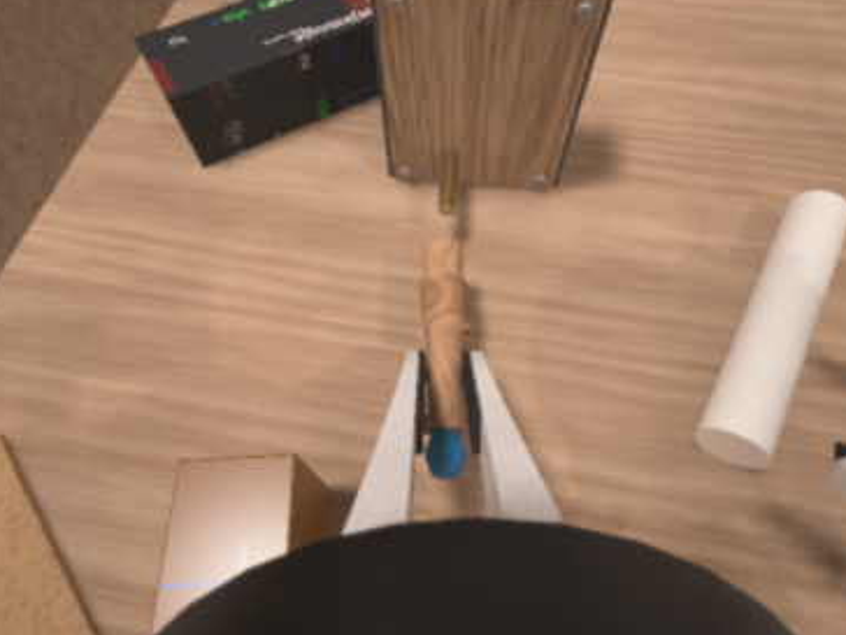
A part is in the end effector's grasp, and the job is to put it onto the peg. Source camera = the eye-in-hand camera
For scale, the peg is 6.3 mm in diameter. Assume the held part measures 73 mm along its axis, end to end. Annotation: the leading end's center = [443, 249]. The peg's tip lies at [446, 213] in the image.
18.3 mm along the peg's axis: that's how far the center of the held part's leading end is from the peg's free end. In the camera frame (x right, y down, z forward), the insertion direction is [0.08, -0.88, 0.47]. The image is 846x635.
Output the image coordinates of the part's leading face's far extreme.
[442, 260]
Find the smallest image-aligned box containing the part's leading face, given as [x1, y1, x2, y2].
[423, 237, 462, 260]
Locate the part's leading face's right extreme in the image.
[462, 249]
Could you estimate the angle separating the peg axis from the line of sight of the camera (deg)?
52°
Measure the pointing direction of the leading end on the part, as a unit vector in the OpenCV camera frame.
[0.00, -0.87, 0.49]
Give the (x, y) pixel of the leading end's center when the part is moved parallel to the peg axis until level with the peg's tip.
[446, 205]
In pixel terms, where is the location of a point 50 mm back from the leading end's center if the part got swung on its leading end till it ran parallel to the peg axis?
[431, 394]
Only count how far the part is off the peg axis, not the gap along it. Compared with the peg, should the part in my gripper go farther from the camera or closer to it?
It should go farther from the camera.
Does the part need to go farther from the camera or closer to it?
Farther from the camera, by 4.4 mm.
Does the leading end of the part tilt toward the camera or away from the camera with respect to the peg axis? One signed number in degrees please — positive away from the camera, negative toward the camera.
+1
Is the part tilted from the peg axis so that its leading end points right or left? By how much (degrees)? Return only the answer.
Left, 4°
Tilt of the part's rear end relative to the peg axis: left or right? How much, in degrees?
Right, 4°
